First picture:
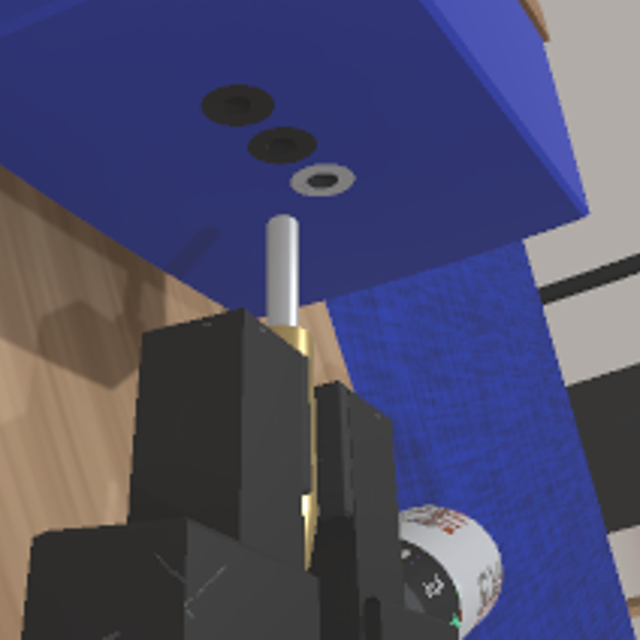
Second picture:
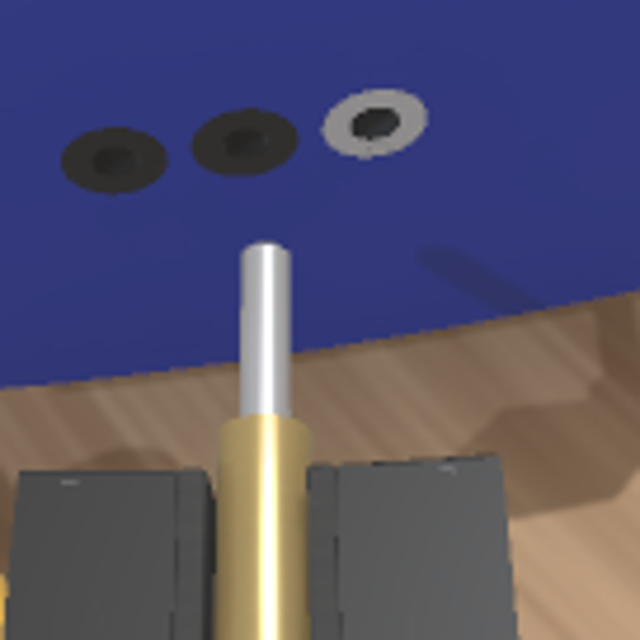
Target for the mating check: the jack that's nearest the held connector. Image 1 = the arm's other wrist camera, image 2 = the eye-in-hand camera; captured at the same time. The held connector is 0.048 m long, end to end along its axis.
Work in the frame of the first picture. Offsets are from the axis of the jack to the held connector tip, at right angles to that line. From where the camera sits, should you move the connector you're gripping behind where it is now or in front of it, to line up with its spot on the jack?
In front
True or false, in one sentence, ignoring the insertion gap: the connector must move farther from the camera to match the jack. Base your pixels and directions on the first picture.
False, it must not move farther from the camera.
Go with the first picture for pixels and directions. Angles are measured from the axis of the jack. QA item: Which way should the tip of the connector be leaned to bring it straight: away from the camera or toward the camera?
The tip should be leaned 6° toward the camera.
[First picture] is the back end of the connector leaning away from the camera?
no
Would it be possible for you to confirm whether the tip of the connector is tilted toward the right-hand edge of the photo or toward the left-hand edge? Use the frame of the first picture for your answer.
It is tilted toward the right-hand edge.
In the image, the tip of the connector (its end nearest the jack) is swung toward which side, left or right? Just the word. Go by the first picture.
right
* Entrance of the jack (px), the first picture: [282, 145]
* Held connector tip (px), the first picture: [283, 220]
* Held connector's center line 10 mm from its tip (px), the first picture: [283, 284]
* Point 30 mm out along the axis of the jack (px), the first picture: [297, 346]
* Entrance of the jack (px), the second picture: [244, 143]
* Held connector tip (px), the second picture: [265, 251]
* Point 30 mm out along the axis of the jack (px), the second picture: [288, 435]
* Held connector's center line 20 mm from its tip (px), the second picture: [265, 457]
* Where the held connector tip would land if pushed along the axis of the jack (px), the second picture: [251, 149]
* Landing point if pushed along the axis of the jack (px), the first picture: [278, 149]
